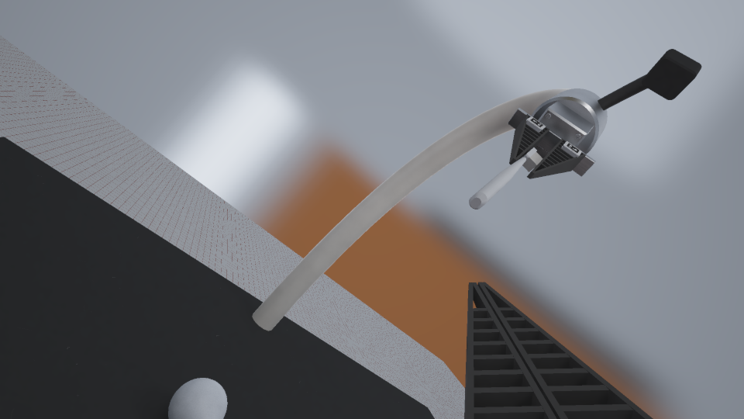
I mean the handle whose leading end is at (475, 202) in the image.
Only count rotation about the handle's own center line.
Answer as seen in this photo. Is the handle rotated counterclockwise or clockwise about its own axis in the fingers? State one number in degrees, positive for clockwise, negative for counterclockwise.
11
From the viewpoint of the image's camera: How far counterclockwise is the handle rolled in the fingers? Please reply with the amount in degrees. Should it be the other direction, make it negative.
-11
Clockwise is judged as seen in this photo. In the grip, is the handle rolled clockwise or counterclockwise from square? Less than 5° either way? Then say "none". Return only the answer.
Clockwise
